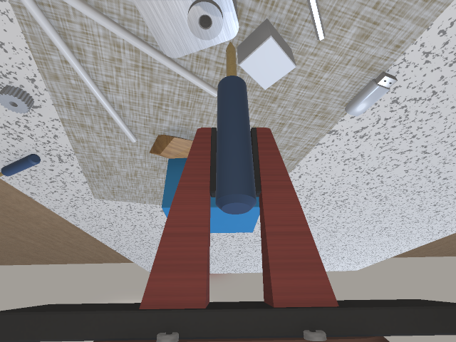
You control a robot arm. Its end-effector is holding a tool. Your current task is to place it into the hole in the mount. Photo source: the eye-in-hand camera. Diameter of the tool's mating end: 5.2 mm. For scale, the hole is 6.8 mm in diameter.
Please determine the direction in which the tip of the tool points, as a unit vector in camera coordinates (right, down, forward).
[-0.01, -0.84, 0.54]
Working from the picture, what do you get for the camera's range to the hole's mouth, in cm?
15.8 cm
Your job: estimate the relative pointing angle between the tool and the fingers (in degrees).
7.4
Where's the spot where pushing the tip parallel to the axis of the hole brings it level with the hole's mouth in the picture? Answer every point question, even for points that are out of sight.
(229, 30)
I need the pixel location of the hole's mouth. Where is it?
(205, 22)
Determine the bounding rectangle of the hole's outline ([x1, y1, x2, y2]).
[199, 15, 211, 28]
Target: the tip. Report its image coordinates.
(230, 42)
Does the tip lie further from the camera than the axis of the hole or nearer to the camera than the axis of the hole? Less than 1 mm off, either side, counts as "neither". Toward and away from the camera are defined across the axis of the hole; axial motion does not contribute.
further
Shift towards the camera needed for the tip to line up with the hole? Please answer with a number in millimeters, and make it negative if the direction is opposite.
4
